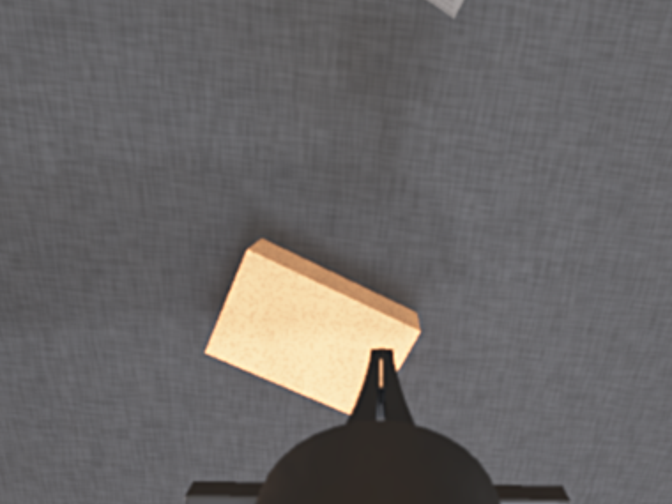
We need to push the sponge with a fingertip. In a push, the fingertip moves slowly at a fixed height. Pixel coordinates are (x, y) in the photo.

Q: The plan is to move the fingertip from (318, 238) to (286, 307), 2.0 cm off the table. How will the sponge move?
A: It slides, and turns counterclockwise by about 20° (seen from above).
